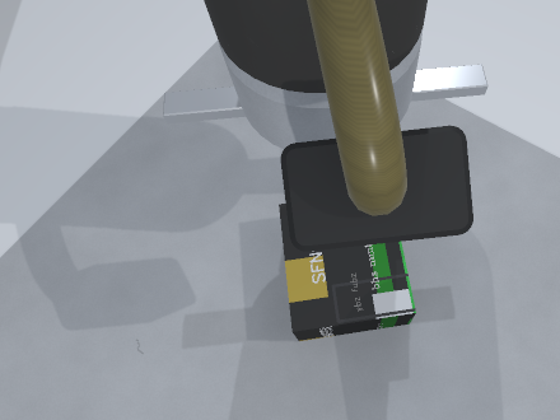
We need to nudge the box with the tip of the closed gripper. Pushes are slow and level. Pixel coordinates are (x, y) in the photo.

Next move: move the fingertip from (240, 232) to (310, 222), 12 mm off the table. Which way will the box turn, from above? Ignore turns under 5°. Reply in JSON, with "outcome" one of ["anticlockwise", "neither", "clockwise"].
{"outcome": "clockwise"}
